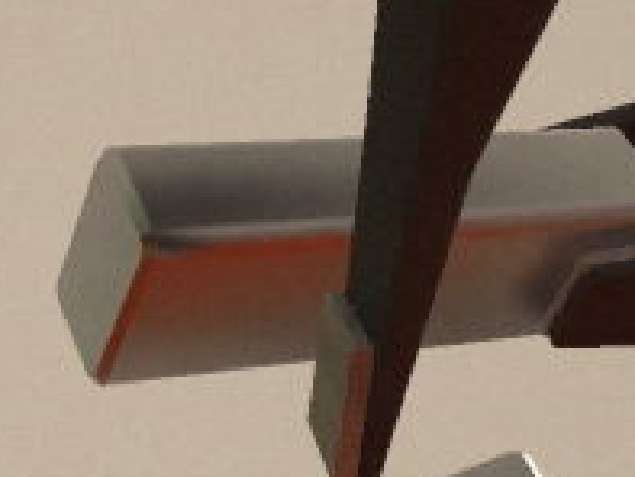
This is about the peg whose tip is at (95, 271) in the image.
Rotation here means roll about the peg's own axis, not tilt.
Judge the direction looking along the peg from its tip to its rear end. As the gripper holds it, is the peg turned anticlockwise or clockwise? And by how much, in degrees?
3° clockwise
